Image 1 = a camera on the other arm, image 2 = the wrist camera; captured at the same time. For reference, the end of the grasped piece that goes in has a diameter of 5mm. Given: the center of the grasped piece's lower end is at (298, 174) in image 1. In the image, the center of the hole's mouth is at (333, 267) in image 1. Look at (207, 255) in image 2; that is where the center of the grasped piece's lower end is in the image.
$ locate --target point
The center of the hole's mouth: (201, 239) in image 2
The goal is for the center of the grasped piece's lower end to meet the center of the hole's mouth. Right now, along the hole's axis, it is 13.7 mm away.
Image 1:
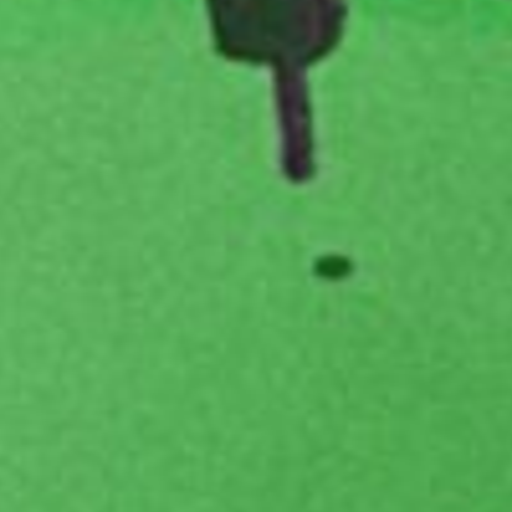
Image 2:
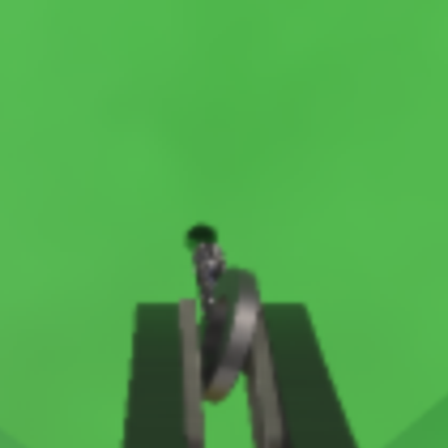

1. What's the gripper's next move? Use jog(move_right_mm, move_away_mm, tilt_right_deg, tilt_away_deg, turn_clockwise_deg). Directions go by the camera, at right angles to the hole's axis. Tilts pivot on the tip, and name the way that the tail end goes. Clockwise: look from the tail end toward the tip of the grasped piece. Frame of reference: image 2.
jog(-0.8, 4.2, -3, 3, 0)
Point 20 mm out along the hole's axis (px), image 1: (328, 139)
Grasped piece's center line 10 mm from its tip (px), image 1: (291, 105)
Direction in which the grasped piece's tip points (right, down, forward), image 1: [0.05, 0.78, 0.62]
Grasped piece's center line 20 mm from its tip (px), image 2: (220, 316)
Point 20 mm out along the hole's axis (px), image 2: (207, 300)
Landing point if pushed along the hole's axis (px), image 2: (204, 216)
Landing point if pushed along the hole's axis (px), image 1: (303, 260)
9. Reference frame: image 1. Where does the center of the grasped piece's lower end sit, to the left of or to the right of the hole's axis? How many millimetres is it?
Left, 3.9 mm
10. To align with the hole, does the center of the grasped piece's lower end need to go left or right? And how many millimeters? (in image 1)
Right, 3.9 mm
